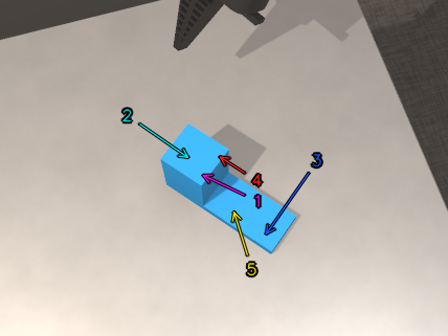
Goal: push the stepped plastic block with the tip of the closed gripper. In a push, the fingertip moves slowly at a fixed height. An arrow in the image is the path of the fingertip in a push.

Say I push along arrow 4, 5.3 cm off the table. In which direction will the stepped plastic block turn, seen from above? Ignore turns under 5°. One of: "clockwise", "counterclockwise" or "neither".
counterclockwise
